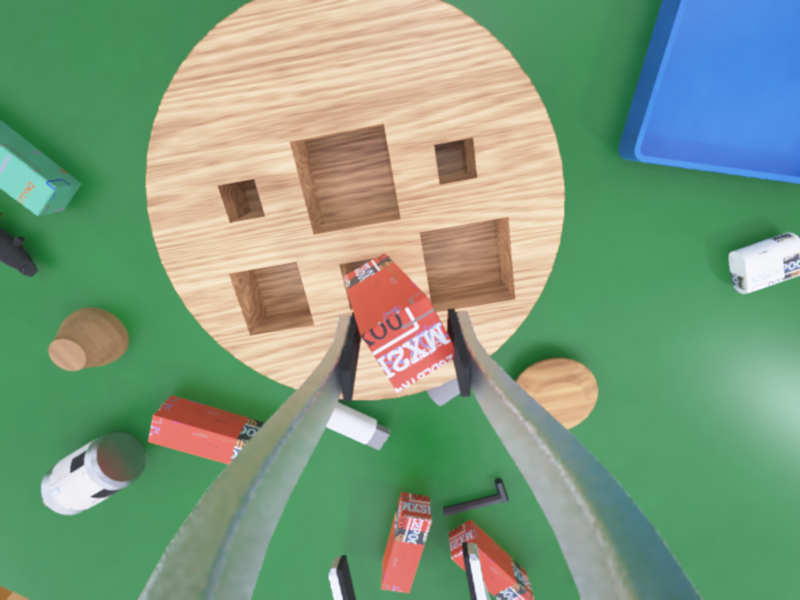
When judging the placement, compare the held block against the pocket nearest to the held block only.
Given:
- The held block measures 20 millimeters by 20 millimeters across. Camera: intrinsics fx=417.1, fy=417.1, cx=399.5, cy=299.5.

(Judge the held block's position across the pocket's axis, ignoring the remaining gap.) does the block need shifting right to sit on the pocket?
no
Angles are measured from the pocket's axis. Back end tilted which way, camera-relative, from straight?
Toward the camera.
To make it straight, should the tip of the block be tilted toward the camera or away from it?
The tip should be tilted 8.1° toward the camera.
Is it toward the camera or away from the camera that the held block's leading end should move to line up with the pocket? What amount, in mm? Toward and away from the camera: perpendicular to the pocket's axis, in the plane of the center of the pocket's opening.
Away, 4 mm
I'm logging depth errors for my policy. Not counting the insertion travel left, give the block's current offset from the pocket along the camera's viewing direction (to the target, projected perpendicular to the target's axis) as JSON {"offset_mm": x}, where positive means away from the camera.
{"offset_mm": -4}
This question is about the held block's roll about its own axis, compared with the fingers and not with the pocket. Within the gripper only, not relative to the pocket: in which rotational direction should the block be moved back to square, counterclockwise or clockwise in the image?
Clockwise
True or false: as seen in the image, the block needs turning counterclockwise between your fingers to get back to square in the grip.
False
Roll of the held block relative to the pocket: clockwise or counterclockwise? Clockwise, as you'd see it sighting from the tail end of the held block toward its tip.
Counterclockwise
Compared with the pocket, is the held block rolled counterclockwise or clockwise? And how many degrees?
Counterclockwise, 18.0°
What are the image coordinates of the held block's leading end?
[375, 284]
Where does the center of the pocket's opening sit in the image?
[369, 283]
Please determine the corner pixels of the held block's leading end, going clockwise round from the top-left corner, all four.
[343, 276], [384, 252], [406, 292], [366, 315]
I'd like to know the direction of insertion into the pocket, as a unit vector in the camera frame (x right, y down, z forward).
[0.00, -0.37, 0.93]
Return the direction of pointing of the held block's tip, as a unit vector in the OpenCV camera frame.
[-0.19, -0.27, 0.94]
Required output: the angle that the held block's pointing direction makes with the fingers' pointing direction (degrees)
14.1°
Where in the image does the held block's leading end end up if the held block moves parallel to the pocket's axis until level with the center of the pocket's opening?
[376, 276]
